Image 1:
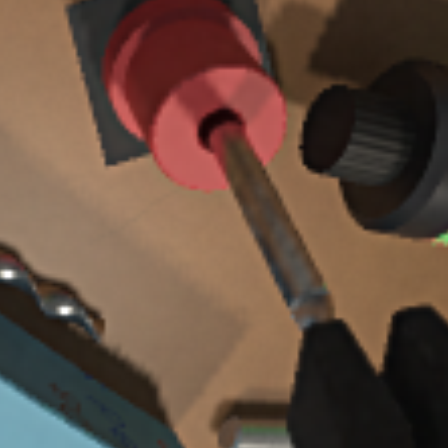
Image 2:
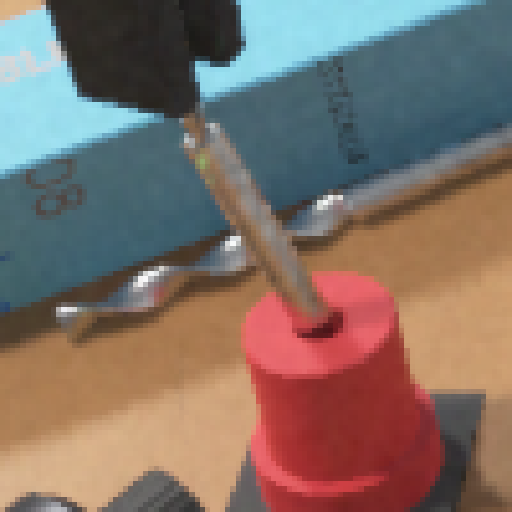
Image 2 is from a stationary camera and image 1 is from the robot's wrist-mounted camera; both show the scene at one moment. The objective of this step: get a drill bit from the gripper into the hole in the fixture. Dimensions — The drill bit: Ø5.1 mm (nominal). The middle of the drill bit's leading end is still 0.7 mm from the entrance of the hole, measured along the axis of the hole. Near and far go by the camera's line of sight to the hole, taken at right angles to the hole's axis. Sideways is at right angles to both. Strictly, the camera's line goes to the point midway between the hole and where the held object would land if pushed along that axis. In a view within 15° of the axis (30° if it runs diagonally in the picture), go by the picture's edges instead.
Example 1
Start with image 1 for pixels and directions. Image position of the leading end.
(225, 134)

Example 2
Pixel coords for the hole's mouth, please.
(220, 130)

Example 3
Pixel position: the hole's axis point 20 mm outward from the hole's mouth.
(264, 196)

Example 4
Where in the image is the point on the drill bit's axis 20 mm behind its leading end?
(275, 233)

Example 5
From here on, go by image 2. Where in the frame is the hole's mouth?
(319, 322)

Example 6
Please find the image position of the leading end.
(314, 319)

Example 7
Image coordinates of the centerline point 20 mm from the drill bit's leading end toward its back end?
(245, 207)

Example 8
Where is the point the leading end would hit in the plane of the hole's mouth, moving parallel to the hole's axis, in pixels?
(315, 323)

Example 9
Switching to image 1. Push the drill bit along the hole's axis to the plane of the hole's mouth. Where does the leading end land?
(223, 132)

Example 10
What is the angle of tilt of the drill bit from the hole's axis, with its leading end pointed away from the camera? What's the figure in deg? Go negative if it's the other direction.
-15

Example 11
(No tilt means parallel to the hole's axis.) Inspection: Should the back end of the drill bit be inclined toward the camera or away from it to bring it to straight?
The back end should be inclined 15° toward the camera.

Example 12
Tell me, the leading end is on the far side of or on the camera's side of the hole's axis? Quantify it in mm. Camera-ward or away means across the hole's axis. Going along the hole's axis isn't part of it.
0.6 mm to the far side
